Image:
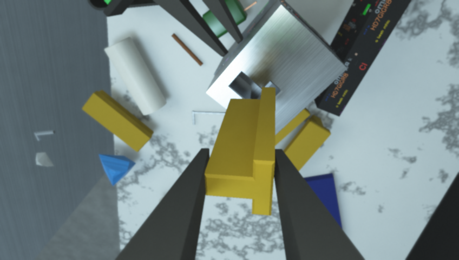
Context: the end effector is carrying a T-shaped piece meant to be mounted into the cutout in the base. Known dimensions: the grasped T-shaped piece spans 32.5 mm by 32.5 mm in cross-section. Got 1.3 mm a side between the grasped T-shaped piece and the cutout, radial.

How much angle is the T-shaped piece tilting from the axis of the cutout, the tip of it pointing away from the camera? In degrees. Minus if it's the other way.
-1.5
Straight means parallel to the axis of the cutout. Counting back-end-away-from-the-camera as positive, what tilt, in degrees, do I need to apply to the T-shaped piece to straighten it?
-1.5 degrees
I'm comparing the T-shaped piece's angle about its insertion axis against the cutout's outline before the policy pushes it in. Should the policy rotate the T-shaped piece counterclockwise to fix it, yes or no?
No.
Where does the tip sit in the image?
x=252, y=106
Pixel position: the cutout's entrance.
x=251, y=92
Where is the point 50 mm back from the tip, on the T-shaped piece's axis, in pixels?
x=246, y=140
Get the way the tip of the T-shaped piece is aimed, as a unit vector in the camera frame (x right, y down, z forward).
[0.14, -0.48, 0.87]
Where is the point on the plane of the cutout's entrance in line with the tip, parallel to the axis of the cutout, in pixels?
x=254, y=91
